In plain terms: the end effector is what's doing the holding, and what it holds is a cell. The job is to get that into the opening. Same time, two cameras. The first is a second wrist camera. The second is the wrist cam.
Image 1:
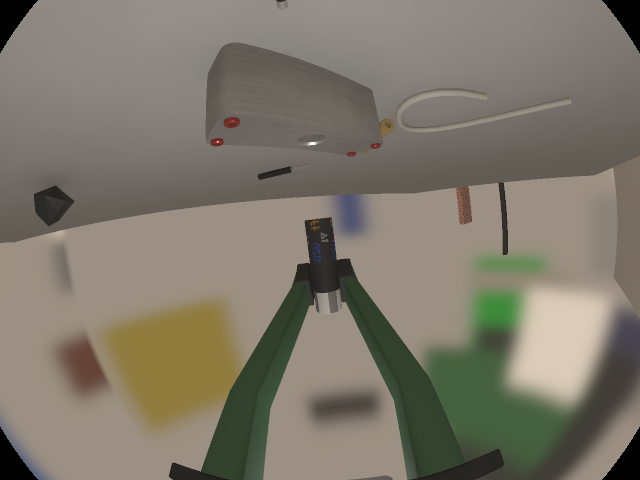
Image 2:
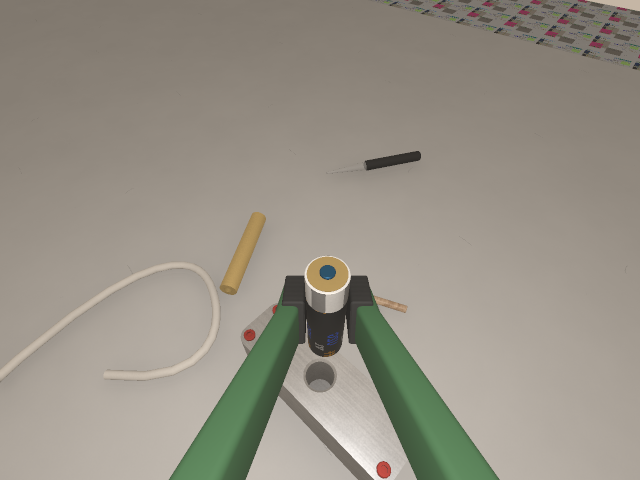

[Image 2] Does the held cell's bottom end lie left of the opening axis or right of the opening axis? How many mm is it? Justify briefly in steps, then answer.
Tip at (325, 340), opening at (320, 375)
Gap along the axis ≈ 42.3 mm
Pushed straight in, it lands at (323, 374)
Its miss has a component of 3.7 px right
Scale that way ≈ 1.96 px/mm
Offset = 3.7 / 1.96 = 1.9 mm
Final answer: 1.9 mm right
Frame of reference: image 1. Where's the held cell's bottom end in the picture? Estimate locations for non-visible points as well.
(318, 218)
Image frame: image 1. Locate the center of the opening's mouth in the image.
(311, 140)
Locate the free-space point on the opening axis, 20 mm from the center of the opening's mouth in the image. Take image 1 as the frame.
(316, 175)
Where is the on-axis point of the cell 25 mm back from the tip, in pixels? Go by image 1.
(323, 265)
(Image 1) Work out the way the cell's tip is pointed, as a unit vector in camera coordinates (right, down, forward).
[-0.12, -0.99, -0.09]
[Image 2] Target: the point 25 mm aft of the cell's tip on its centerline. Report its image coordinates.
(326, 312)
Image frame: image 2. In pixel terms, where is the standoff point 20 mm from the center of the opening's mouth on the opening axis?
(320, 360)
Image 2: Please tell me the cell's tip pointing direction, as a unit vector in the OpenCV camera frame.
[0.00, 0.63, 0.78]
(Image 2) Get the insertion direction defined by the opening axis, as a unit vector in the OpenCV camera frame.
[0.00, 0.63, 0.78]
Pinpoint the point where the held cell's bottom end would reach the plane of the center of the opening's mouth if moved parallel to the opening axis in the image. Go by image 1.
(308, 140)
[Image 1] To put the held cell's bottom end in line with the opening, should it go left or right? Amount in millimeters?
1.9 mm right
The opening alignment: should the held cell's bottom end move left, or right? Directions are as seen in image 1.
right
